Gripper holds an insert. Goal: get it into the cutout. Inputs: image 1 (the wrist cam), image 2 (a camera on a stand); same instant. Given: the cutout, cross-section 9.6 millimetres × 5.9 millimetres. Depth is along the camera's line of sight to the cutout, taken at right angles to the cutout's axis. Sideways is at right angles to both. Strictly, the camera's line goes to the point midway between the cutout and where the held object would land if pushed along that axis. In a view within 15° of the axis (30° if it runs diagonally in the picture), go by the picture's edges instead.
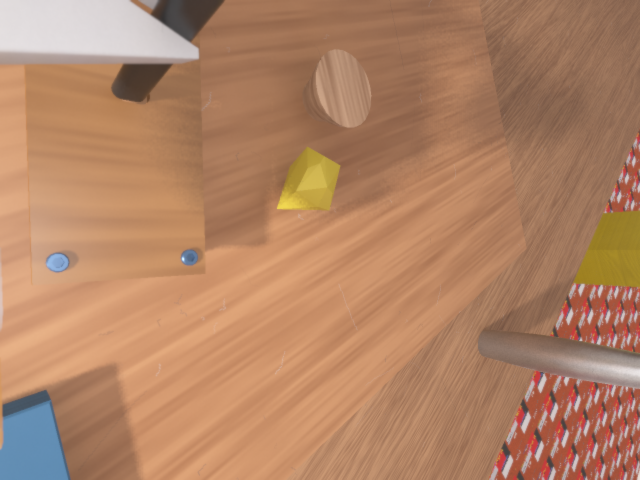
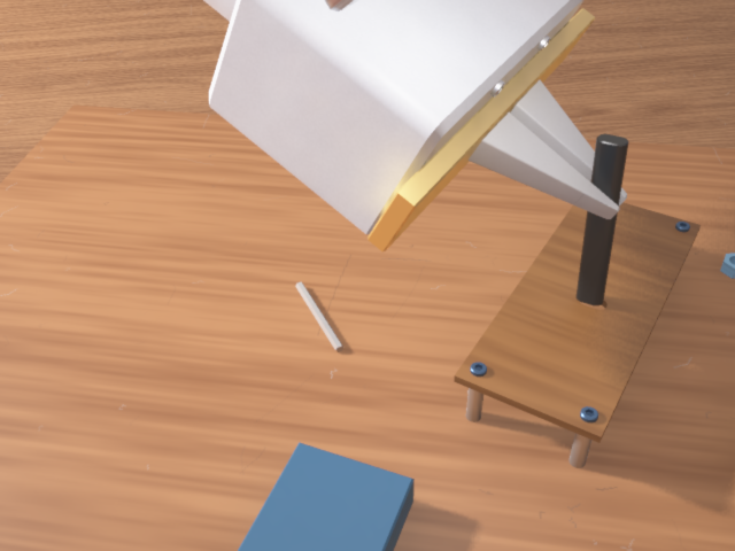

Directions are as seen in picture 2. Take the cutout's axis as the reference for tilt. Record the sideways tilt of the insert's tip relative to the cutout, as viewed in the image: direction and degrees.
Right, 3°
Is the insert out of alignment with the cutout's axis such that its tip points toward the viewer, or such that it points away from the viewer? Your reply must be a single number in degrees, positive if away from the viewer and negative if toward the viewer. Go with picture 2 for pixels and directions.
-1
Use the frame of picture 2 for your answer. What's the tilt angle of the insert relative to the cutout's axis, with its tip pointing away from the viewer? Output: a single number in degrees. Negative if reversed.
-1
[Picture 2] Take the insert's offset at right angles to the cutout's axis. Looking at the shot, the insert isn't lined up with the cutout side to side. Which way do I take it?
Right
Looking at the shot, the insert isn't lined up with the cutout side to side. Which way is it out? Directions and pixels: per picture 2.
Left
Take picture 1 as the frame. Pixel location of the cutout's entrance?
[132, 92]
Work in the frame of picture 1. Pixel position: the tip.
[128, 91]
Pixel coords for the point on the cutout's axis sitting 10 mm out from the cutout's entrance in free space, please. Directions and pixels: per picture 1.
[143, 81]
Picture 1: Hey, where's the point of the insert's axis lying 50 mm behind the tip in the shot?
[187, 5]
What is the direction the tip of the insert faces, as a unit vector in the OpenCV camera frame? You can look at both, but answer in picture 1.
[-0.59, 0.00, 0.81]
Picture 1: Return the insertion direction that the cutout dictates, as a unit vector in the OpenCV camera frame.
[-0.63, 0.00, 0.77]
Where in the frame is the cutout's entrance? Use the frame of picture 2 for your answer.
[592, 301]
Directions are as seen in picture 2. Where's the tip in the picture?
[589, 299]
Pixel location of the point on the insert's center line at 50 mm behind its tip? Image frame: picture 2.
[608, 171]
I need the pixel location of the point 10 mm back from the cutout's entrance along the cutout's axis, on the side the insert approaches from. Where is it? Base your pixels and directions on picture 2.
[597, 279]
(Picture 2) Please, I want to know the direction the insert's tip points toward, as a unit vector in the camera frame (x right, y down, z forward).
[0.07, 0.78, 0.62]
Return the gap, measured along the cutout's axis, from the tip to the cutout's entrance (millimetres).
0 mm
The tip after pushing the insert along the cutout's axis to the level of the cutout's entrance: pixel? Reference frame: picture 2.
[589, 300]
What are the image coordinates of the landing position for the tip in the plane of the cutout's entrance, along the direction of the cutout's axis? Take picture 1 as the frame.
[128, 92]
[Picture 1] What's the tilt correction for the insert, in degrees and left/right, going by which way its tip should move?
3° left
